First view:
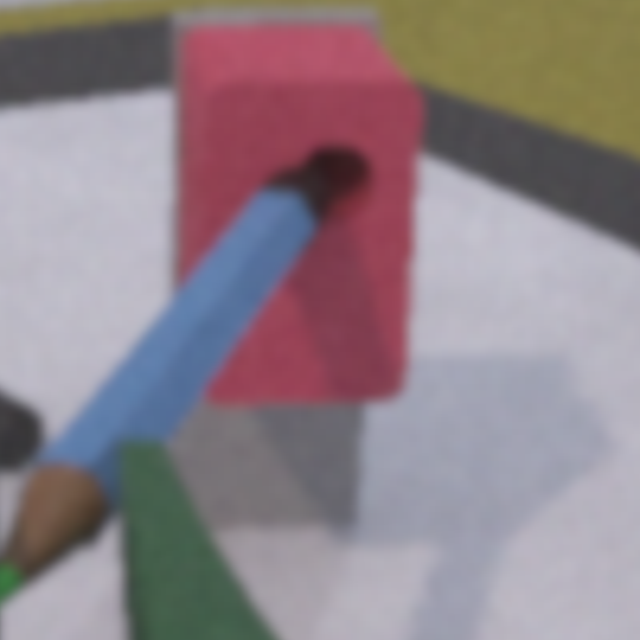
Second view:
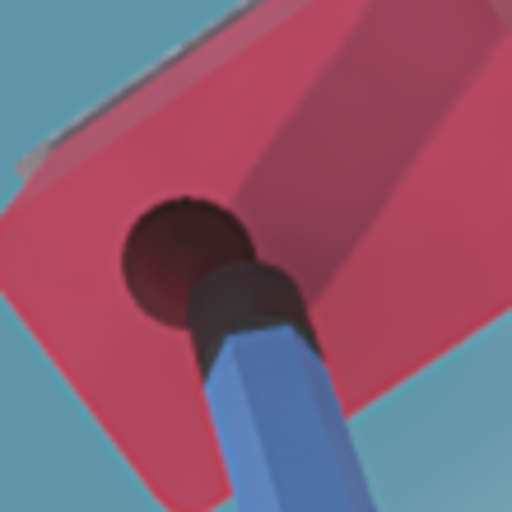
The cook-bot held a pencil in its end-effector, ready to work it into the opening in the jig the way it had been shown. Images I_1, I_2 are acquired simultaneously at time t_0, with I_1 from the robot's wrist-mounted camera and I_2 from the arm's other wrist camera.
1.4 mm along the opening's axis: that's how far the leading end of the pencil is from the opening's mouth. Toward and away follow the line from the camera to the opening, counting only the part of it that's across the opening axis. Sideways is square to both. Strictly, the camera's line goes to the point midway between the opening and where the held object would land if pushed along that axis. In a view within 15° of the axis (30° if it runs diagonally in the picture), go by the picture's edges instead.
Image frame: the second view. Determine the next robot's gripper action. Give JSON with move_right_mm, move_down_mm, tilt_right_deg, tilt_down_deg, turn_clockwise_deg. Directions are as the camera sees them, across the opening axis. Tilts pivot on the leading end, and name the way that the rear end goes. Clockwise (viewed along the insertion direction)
{"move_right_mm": -4.2, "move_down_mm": -3.1, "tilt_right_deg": -12, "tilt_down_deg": -16, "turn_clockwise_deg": 0}
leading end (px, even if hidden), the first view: [297, 199]
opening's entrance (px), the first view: [334, 182]
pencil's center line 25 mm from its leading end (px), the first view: [249, 263]
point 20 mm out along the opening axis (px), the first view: [360, 231]
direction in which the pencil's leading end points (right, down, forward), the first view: [0.32, -0.33, 0.89]
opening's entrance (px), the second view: [189, 264]
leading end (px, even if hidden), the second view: [243, 308]
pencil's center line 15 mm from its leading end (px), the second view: [274, 406]
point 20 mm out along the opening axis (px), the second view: [164, 321]
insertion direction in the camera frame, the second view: [-0.03, -0.34, 0.94]
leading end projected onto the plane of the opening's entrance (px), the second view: [245, 304]
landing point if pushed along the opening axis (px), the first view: [295, 196]
